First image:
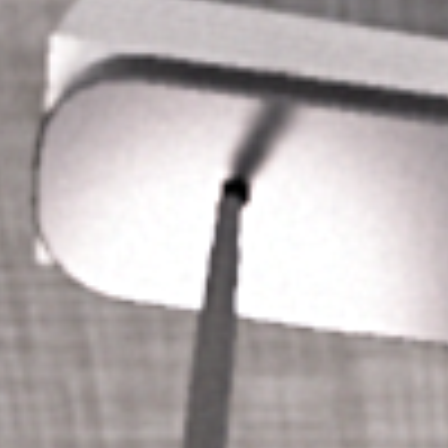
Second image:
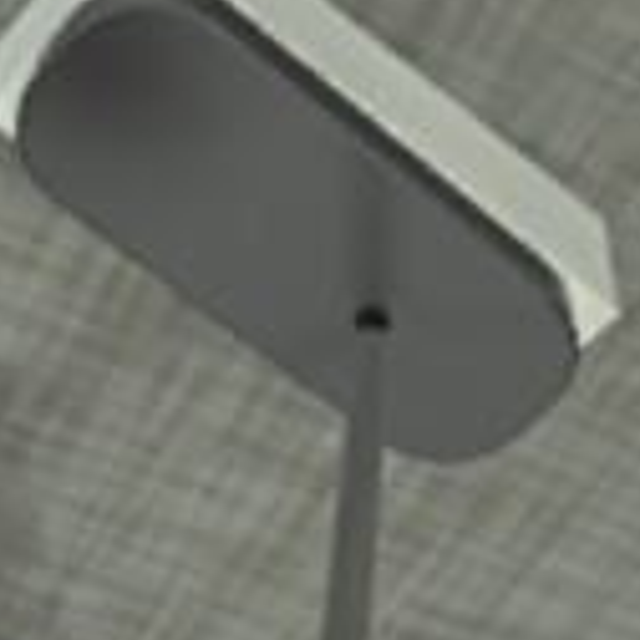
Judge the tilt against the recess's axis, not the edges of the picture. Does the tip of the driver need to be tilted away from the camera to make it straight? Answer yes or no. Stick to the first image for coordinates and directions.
yes

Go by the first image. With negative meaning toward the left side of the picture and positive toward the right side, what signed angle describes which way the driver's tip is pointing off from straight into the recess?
-6.1°

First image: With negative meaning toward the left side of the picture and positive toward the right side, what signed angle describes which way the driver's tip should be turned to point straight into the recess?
+6.1°
